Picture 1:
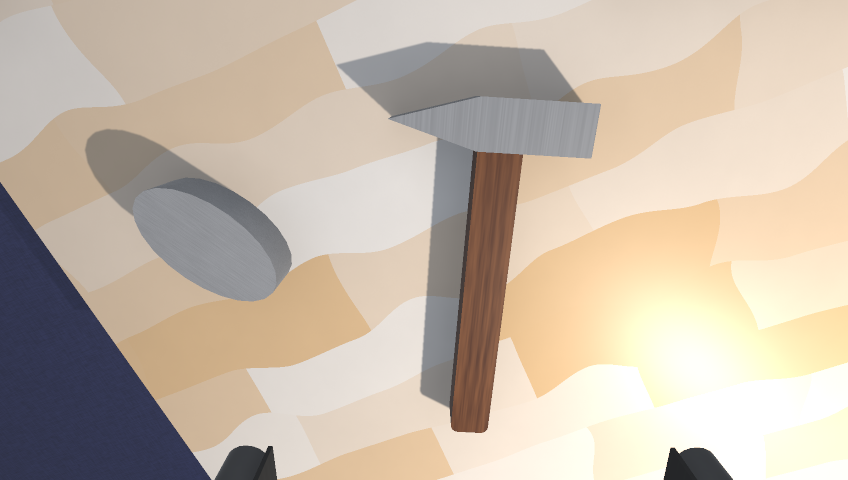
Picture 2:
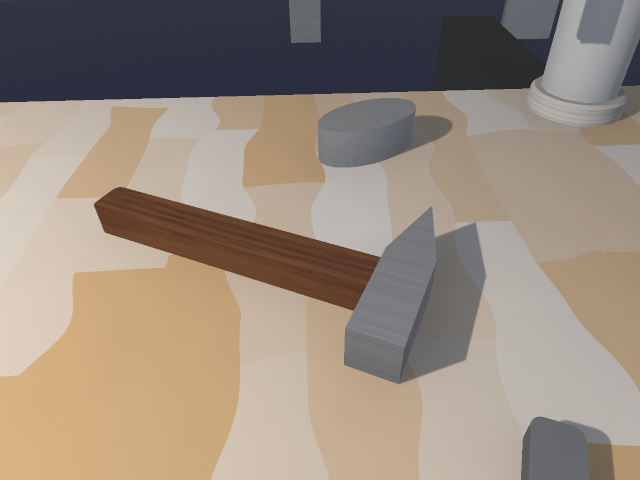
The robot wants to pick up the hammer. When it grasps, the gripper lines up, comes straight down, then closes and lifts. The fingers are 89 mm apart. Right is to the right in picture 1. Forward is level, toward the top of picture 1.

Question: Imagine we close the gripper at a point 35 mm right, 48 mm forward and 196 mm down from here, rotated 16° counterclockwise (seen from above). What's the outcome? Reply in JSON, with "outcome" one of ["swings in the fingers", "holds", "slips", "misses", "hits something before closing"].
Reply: {"outcome": "hits something before closing"}
